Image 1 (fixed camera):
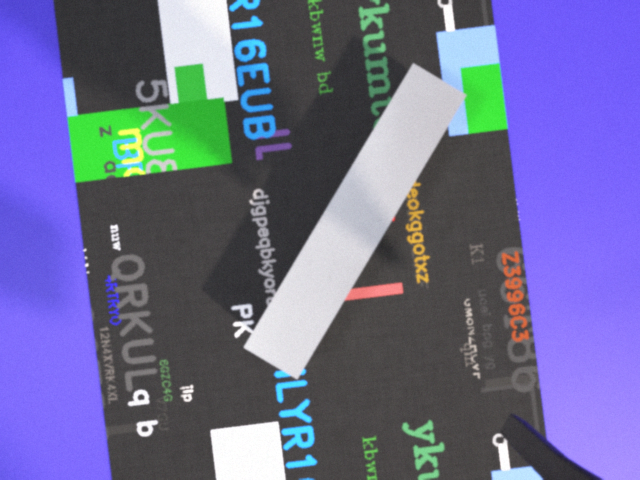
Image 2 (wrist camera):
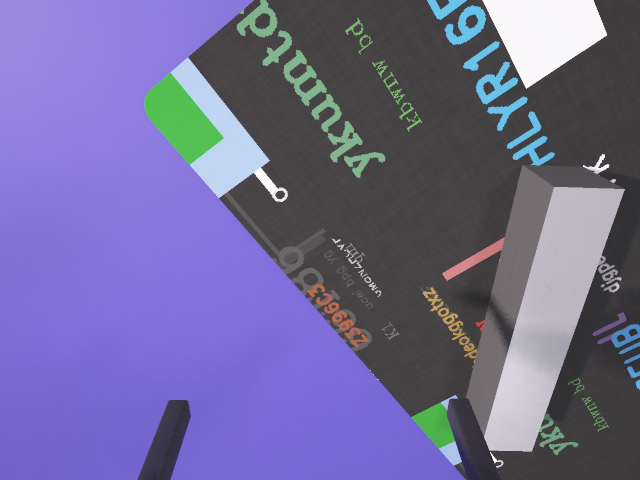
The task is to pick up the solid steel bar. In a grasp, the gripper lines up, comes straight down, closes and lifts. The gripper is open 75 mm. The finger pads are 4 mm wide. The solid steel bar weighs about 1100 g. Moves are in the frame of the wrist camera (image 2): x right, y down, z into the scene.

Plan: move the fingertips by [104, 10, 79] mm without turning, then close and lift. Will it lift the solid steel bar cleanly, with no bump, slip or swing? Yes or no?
No
